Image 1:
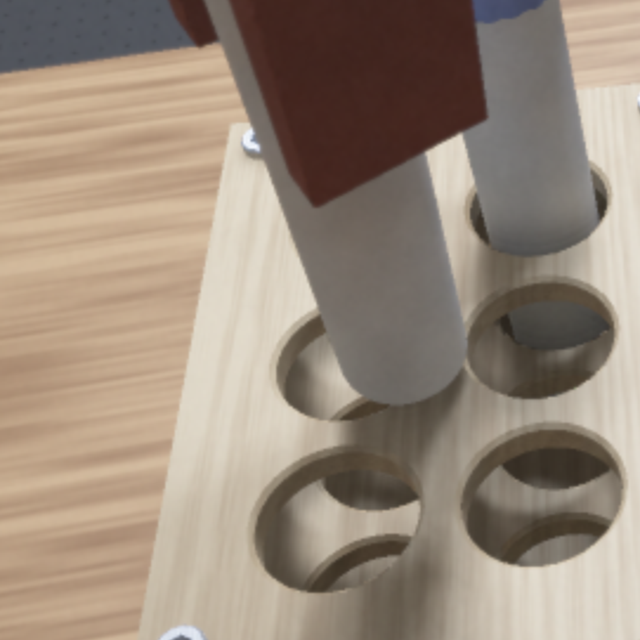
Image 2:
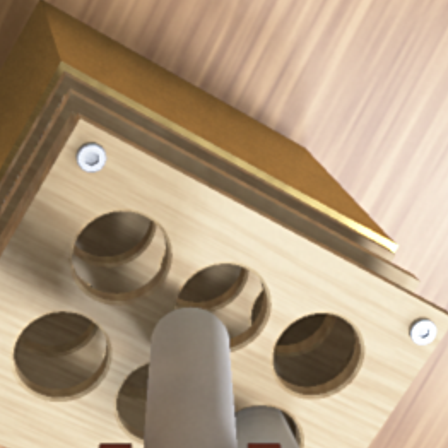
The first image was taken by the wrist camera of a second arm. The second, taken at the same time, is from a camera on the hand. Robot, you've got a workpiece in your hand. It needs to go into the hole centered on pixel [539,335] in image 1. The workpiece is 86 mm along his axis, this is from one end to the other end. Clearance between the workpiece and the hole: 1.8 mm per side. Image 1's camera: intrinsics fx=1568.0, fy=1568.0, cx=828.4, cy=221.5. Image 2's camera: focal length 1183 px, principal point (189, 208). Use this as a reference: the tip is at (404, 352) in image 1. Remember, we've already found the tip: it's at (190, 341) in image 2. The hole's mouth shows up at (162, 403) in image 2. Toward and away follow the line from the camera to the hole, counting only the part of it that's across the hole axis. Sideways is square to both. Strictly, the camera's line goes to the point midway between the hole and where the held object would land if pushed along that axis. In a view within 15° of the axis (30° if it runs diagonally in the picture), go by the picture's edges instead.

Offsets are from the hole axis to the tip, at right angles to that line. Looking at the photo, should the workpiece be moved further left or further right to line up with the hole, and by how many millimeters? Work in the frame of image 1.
Further right, 17 mm
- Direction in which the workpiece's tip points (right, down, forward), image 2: [0.00, -0.31, 0.95]
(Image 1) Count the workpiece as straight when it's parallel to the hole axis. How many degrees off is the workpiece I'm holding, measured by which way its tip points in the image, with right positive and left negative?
-2°
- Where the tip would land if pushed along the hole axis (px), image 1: (411, 374)
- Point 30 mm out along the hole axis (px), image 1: (501, 177)
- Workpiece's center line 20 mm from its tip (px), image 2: (190, 385)
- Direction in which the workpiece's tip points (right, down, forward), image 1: [-0.08, 0.56, 0.83]
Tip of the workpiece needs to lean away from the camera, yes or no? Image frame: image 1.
No
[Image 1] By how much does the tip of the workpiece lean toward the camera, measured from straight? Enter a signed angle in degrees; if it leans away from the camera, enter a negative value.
-10°
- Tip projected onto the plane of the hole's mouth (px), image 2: (186, 331)
